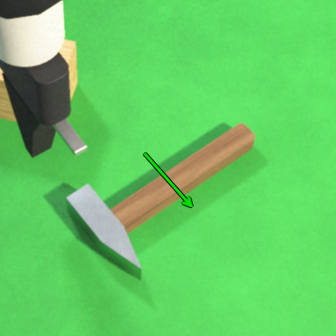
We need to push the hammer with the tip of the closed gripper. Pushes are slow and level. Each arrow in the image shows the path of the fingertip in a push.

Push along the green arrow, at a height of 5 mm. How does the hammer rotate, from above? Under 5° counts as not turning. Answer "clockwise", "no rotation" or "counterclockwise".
clockwise
